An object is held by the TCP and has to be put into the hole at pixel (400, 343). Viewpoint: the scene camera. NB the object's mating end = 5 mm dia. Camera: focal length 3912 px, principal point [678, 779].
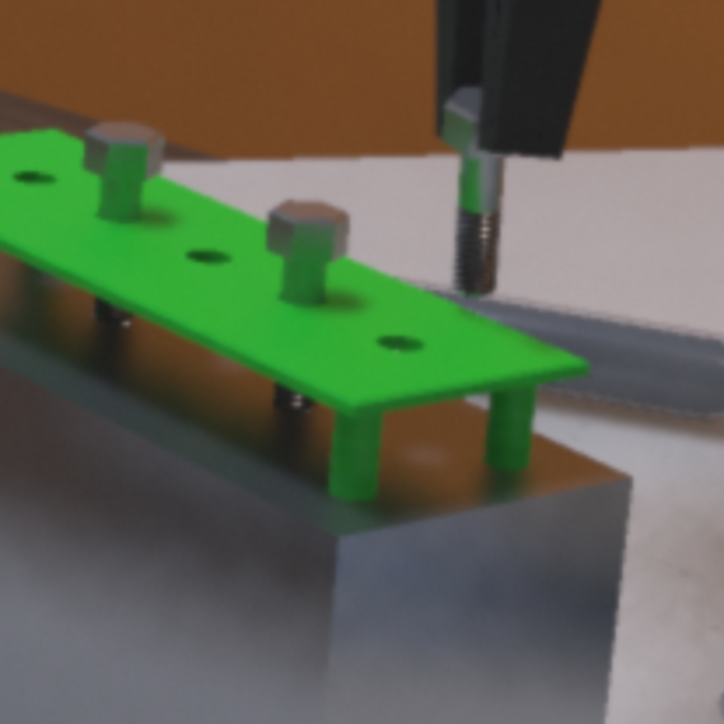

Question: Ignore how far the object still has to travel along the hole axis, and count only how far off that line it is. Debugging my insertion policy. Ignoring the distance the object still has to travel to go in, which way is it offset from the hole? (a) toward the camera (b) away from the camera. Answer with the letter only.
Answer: b
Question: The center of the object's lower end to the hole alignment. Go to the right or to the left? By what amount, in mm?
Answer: 7.3 mm left
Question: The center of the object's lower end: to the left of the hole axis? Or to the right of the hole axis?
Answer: Right
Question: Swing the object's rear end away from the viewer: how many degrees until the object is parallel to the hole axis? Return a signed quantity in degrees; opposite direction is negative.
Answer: +11.5
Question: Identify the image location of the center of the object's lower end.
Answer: [474, 287]
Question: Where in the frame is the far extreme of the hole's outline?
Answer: [401, 336]
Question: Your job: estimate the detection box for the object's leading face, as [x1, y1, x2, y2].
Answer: [452, 277, 496, 298]
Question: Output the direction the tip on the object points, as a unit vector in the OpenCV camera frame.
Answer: [-0.09, 0.81, 0.57]
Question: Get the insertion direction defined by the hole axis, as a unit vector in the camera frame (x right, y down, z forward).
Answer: [-0.11, 0.91, 0.40]
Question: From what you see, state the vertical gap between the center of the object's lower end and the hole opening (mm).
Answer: 2.6
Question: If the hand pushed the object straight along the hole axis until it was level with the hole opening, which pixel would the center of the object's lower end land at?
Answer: [471, 310]
